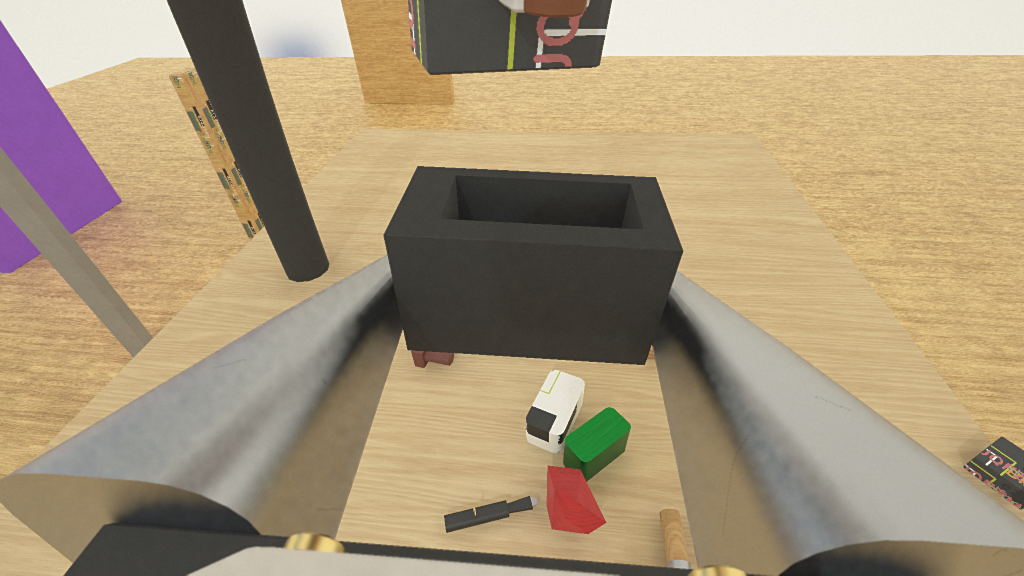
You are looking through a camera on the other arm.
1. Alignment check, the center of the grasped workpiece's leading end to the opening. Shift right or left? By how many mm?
8.4 mm right
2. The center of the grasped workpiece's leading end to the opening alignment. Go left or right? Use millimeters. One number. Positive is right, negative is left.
+8.4
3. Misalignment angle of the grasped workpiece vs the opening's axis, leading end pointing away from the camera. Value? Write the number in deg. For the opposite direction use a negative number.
+1.3
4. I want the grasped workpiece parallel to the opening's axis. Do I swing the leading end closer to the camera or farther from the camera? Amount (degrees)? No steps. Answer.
1.3° closer
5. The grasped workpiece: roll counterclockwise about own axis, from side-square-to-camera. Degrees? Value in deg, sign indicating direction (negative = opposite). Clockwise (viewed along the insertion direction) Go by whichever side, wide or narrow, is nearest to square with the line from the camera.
+21.5
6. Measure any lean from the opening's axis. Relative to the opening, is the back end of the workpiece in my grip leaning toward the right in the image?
Yes
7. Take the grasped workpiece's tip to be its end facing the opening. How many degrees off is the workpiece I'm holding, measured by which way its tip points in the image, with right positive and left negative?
-3.2°
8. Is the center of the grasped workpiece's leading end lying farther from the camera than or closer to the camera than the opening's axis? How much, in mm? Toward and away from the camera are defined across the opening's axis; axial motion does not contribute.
15.9 mm farther
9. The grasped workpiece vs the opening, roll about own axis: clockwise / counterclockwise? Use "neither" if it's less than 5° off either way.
Counterclockwise
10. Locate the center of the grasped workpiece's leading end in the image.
[506, 60]
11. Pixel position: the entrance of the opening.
[542, 200]
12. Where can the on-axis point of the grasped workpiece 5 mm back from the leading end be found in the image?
[507, 32]
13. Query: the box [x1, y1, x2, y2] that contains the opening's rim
[440, 175, 643, 229]
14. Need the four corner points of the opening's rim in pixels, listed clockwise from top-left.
[455, 175], [631, 183], [643, 229], [440, 218]
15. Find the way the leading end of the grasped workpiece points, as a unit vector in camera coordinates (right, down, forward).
[-0.07, 0.73, 0.68]
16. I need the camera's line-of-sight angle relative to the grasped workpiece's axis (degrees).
74.3
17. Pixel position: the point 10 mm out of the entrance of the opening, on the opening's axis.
[545, 154]
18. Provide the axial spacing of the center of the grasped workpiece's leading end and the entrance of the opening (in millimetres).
22.4
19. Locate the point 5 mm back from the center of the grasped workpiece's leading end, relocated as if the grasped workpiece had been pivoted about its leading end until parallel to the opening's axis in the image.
[506, 32]
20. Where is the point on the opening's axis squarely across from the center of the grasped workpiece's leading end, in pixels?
[550, 87]
